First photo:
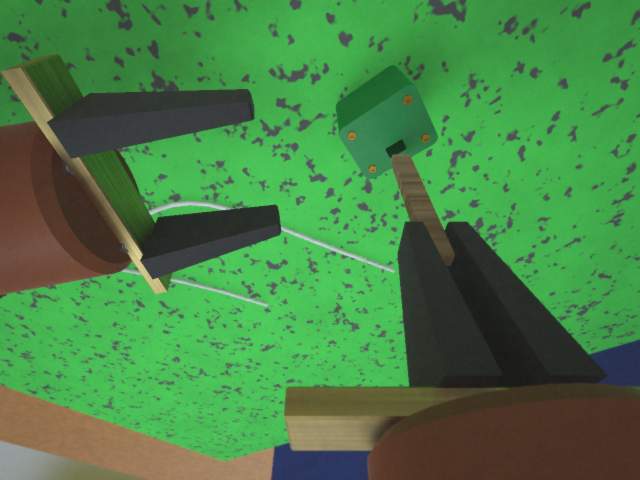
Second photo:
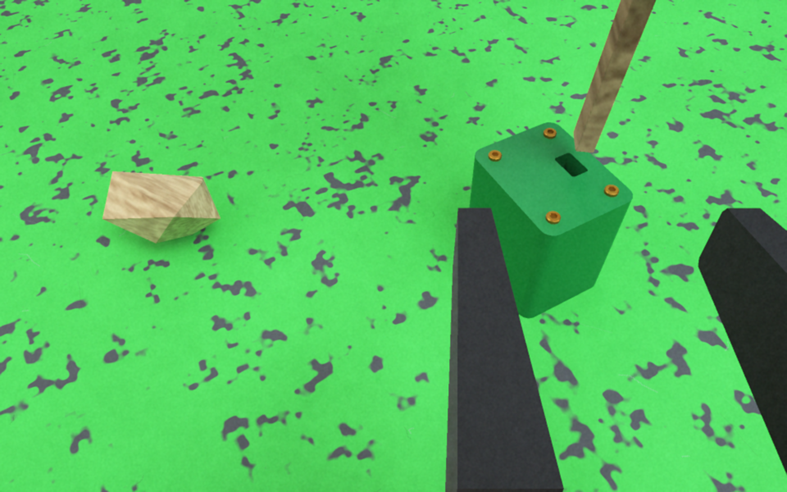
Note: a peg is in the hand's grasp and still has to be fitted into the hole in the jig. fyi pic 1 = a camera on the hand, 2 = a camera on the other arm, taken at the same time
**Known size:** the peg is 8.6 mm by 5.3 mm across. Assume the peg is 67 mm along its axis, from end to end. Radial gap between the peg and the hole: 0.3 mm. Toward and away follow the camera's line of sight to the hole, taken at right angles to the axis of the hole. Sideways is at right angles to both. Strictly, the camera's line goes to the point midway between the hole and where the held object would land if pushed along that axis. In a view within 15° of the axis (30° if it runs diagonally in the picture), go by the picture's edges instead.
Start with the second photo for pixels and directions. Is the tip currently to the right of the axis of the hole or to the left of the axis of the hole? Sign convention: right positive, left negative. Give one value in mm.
1.5
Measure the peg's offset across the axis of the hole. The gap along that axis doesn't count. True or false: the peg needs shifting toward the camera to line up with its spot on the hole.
True
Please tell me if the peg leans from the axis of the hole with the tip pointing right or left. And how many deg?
3° left
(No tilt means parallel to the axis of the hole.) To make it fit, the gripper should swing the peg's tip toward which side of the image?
Right
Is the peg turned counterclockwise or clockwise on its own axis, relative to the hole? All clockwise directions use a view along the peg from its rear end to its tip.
Clockwise
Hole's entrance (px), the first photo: (396,148)
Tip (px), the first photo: (400,159)
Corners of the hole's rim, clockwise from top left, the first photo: (384,149), (402,138), (407,148), (390,158)
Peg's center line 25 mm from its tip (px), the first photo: (411,188)
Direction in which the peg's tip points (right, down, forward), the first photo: [0.00, -0.68, 0.74]
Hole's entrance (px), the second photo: (571,164)
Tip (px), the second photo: (583,142)
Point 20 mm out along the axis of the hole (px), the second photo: (586,111)
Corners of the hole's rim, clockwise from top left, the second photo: (553,158), (569,152), (589,170), (573,177)
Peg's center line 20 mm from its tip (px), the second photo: (604,86)
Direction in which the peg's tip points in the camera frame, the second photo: [-0.03, 0.62, 0.79]
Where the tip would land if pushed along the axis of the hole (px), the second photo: (576,163)
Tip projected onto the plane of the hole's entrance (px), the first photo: (397,152)
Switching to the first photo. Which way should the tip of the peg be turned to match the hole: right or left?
Left
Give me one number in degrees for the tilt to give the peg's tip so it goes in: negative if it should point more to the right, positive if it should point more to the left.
+2°
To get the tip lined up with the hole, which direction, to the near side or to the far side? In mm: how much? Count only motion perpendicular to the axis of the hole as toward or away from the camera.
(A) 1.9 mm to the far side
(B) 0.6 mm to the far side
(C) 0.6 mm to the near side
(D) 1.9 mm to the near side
D
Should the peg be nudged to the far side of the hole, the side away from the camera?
No
